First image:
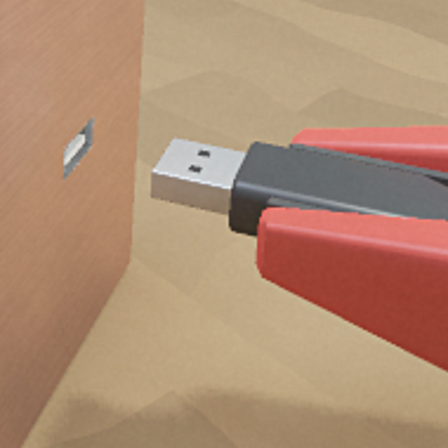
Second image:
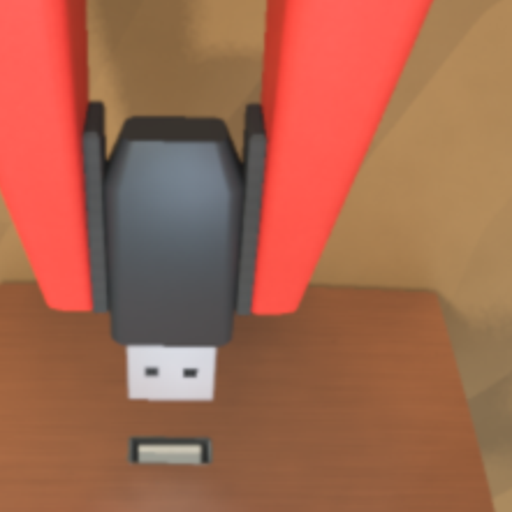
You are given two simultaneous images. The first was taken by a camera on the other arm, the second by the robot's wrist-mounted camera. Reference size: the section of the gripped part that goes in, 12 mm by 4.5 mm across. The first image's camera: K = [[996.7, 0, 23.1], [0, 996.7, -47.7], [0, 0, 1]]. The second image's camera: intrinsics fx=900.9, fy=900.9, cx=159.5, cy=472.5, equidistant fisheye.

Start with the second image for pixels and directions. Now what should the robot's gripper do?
It's lined up and straight, so push it straight in.
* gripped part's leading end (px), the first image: (161, 166)
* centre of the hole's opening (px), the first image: (78, 147)
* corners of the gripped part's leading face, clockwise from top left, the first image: (173, 137), (171, 162), (149, 198), (151, 170)
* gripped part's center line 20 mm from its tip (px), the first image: (296, 196)
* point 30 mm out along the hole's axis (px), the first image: (272, 189)
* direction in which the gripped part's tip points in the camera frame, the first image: [-0.91, -0.13, 0.38]
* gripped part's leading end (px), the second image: (170, 389)
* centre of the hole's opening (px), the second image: (169, 450)
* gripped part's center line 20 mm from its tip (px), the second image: (172, 280)
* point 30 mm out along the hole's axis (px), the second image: (171, 302)
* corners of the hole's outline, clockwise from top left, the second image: (130, 437), (210, 438), (210, 463), (128, 462)
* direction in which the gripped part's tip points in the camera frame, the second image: [0.00, 0.62, 0.78]
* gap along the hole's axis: 13.5 mm
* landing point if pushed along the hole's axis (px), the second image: (170, 449)
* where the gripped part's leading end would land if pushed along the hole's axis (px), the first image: (78, 148)
